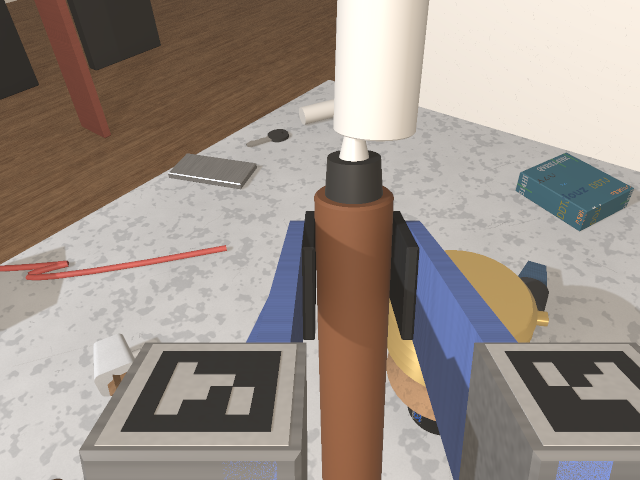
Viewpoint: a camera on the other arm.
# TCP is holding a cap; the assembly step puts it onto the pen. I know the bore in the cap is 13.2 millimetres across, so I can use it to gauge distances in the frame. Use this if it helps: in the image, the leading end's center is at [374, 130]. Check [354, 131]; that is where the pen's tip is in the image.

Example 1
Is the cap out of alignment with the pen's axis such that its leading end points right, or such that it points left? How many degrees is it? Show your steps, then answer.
Leading end at [374, 130]
20 mm back along its center line: [381, 19]
If it were straight, that would be at [376, 19]
The difference has a component of 4.7 px right
At about 5.66 px/mm, that's 4.7 / 5.66 = 0.8 mm
Its rear end leans asin(0.8 / 20) = 2° that way, so its leading end points left
Answer: Left, 2 degrees
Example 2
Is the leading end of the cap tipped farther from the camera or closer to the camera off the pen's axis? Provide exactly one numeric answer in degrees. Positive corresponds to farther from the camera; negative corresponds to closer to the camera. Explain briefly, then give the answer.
If it were straight, the cap would be seen about 76° from end-on
It's seen about 76° from end-on
Its rear end leans 76 - 76 = 0°
Answer: 0
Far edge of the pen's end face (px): [354, 128]
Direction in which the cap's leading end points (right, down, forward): [-0.02, 0.89, 0.45]
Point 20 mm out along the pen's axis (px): [355, 21]
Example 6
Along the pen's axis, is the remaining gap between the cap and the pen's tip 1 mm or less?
Yes
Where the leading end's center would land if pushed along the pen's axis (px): [374, 132]
